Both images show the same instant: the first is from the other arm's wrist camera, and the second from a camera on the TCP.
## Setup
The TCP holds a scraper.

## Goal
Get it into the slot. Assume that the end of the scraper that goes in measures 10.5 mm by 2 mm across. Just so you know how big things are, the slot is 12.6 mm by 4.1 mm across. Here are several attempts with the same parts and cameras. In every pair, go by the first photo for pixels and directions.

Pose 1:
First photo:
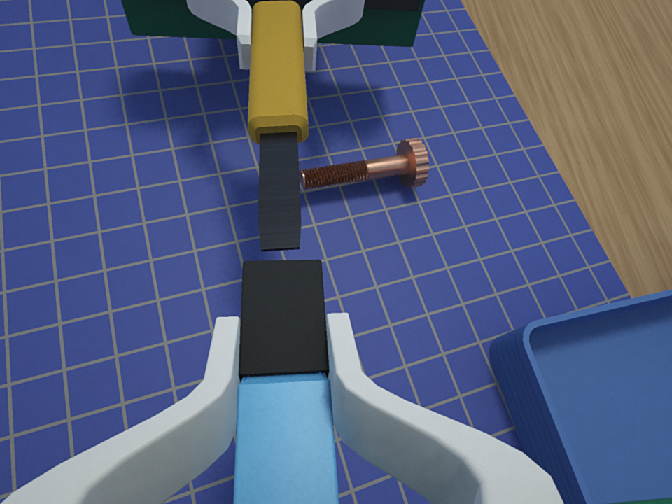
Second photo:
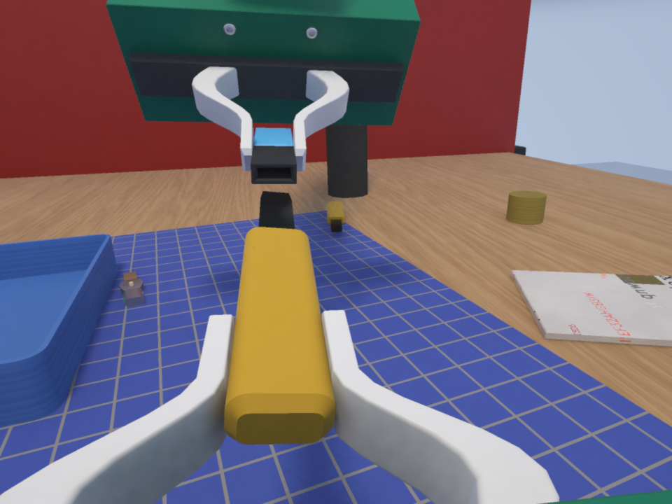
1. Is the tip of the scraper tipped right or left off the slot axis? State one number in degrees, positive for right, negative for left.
0
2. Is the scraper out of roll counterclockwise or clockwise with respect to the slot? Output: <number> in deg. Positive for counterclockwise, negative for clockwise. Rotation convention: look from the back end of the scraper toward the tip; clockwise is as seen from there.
-5
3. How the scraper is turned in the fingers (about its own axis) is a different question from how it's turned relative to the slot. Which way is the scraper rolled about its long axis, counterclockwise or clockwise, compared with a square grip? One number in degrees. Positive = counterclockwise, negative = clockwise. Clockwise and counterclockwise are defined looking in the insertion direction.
-5
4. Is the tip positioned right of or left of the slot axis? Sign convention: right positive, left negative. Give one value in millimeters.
-0.5

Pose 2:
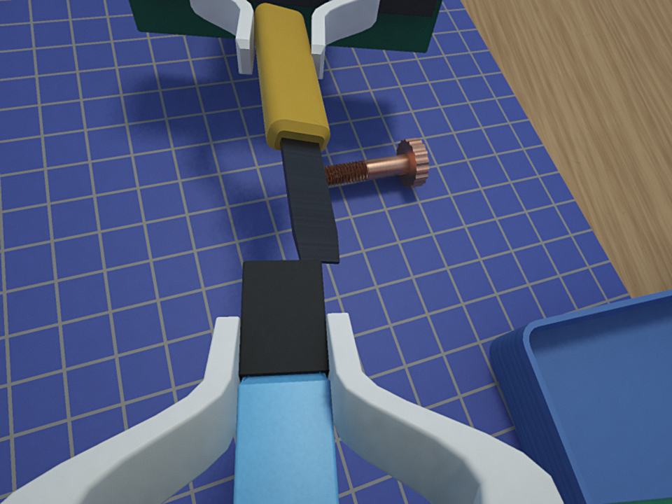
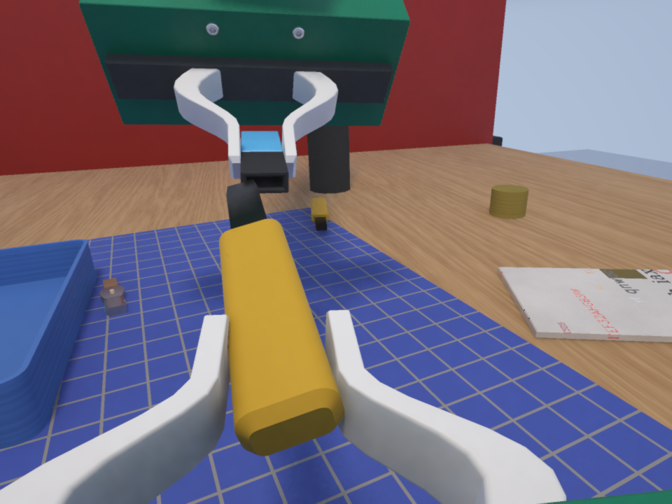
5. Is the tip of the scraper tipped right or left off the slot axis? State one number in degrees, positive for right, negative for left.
+5
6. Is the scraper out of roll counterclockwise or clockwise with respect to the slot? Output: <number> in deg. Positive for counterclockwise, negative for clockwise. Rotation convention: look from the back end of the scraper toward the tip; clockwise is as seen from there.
+14
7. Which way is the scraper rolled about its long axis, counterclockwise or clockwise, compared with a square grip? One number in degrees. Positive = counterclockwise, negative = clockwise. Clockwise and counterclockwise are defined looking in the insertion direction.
+14
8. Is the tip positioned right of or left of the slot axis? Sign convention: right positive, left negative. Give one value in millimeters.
+8.3

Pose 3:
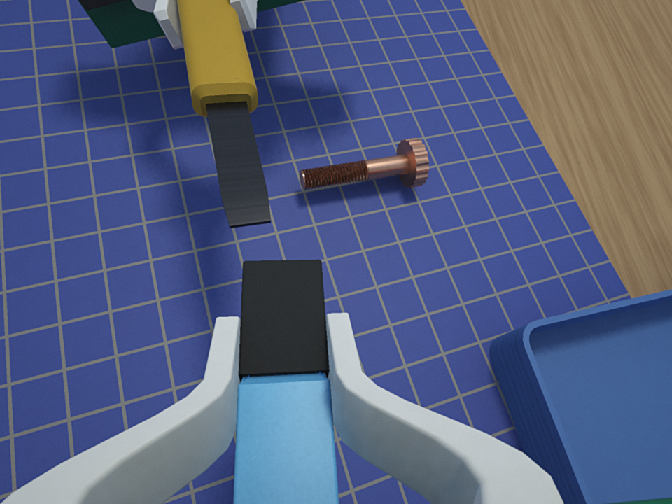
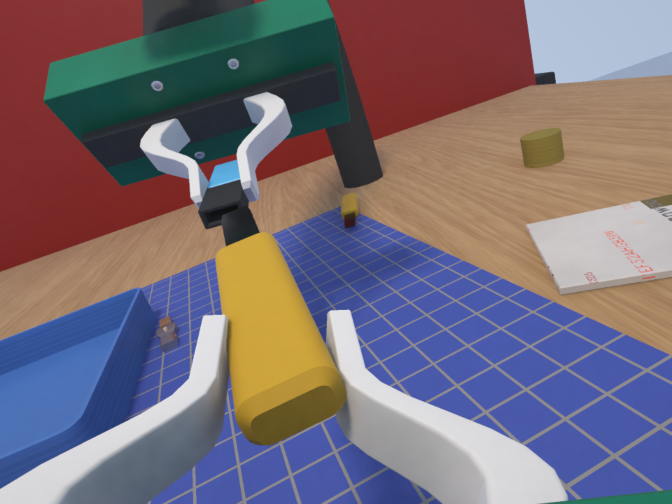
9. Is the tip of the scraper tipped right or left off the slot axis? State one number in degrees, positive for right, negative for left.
+11
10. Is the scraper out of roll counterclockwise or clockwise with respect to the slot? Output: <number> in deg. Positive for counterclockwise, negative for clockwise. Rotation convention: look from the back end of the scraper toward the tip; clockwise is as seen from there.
+3
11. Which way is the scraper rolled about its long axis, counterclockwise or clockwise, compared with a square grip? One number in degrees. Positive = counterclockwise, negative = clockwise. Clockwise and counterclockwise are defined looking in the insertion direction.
+20
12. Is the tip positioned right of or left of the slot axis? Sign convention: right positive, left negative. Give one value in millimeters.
-7.1

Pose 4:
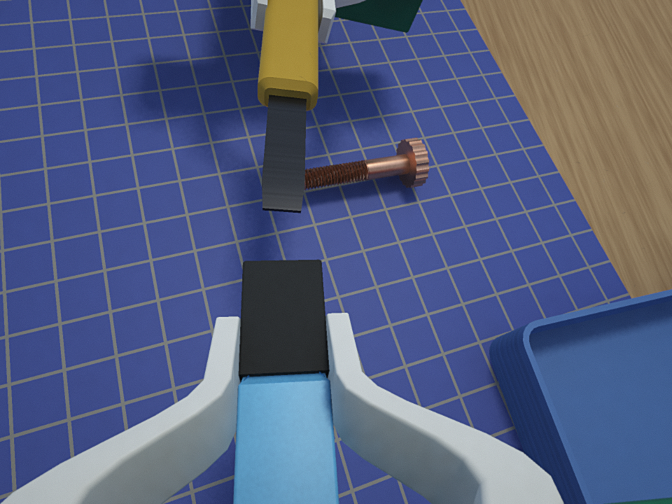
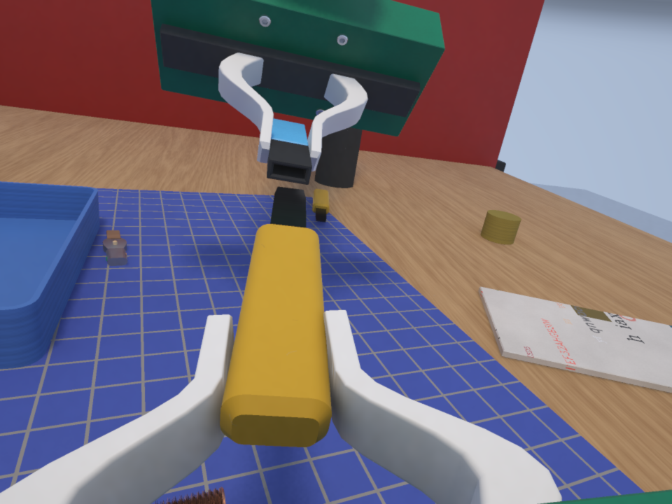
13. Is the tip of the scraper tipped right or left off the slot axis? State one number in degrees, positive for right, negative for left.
-3
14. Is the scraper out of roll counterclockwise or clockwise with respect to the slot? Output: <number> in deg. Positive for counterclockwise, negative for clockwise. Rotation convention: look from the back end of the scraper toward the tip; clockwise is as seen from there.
+3
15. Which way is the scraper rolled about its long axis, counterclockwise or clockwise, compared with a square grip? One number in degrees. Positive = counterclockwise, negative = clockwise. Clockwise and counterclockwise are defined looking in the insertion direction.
-6
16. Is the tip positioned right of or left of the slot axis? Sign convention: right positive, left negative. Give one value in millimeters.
0.0

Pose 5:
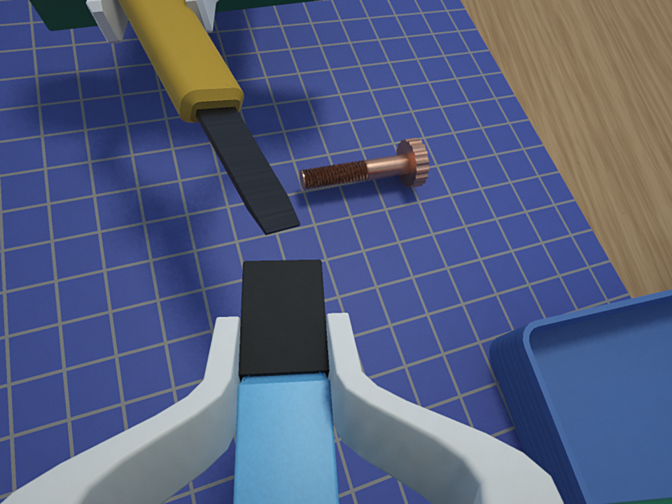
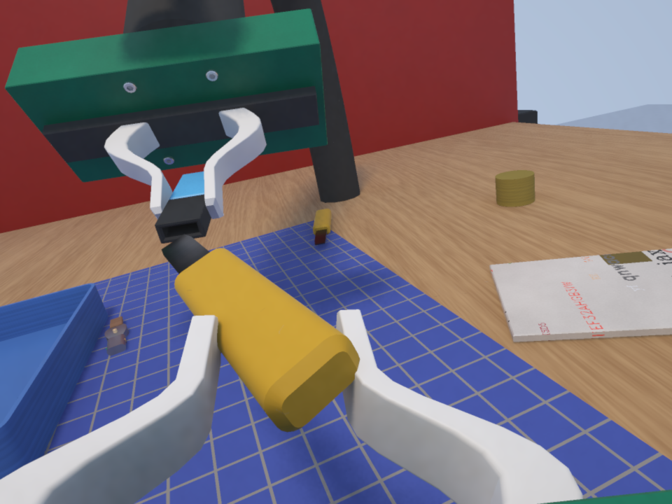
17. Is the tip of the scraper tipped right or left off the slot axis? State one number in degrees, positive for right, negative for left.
+26
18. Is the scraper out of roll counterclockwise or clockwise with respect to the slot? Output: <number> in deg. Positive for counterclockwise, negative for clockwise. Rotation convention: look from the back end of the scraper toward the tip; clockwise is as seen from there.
+17
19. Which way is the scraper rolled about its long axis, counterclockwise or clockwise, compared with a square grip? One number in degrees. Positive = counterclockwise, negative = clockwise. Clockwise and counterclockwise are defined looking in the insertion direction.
+29
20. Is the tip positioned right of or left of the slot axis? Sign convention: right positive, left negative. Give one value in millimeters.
+0.3

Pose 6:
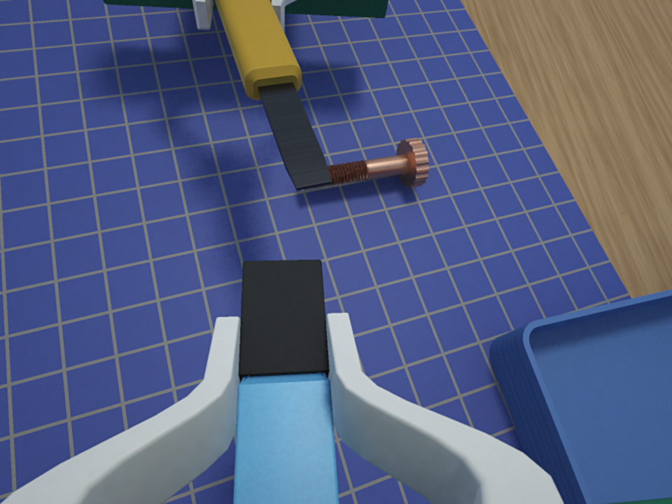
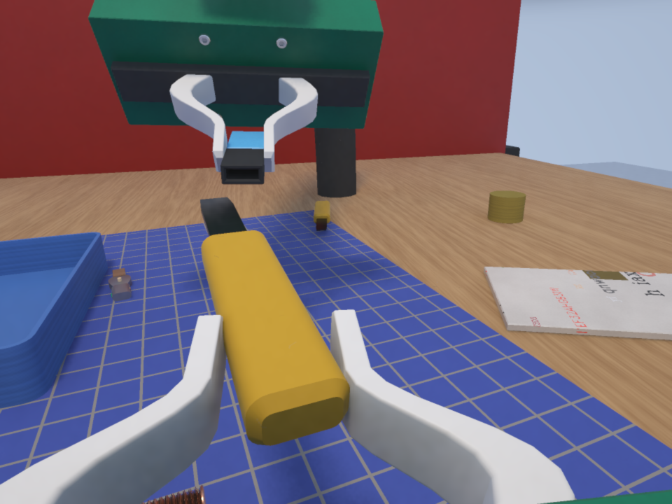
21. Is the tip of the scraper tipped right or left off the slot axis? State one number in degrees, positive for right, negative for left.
+14
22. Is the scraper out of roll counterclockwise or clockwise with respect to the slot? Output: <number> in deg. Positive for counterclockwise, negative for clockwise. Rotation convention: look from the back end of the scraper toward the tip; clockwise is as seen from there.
0
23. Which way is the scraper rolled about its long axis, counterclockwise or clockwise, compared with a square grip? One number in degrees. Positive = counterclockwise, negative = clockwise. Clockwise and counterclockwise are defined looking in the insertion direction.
0
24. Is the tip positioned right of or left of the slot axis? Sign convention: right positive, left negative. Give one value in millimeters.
+8.2
